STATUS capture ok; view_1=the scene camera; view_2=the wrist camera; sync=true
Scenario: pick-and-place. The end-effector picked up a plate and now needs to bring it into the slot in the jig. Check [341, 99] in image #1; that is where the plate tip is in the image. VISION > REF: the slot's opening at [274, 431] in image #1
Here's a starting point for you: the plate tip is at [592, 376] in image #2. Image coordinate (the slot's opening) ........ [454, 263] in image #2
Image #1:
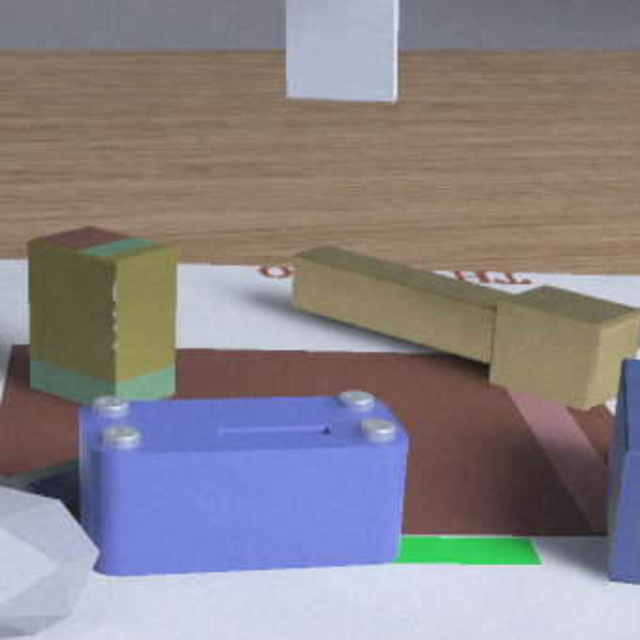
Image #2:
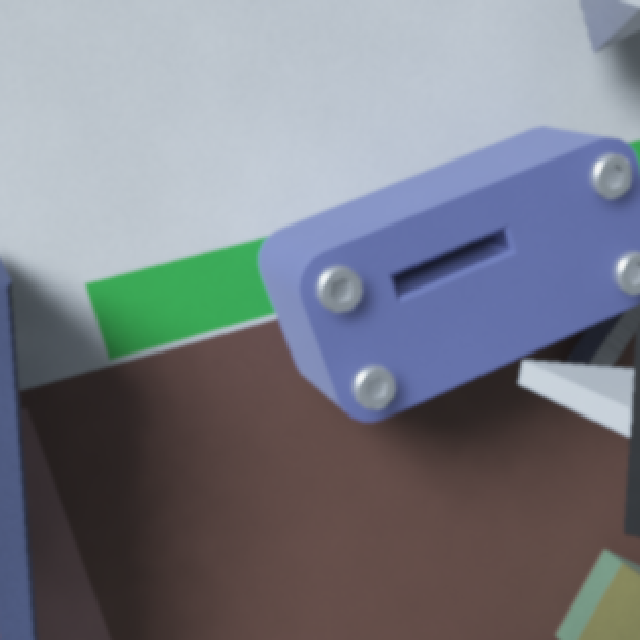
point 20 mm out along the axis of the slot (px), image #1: [279, 321]
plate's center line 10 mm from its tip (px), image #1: [341, 35]
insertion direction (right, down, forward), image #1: [-0.05, 0.91, 0.42]
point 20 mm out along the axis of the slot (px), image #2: [512, 288]
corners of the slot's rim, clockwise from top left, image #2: [394, 277], [506, 230], [512, 250], [401, 297]
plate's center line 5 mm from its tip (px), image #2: [618, 388]
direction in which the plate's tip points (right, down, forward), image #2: [-0.47, -0.34, 0.82]
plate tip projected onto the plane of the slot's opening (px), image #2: [402, 279]
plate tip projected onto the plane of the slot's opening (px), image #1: [321, 431]

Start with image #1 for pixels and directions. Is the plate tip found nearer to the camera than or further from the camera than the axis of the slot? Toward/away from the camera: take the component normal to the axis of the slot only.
further

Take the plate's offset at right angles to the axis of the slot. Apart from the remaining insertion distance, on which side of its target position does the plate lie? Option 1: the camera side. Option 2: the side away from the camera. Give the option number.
2

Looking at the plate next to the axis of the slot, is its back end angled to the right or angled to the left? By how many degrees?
left, 3°

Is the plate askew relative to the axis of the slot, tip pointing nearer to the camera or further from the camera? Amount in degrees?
0°

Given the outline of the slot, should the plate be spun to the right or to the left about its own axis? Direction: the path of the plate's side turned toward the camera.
right
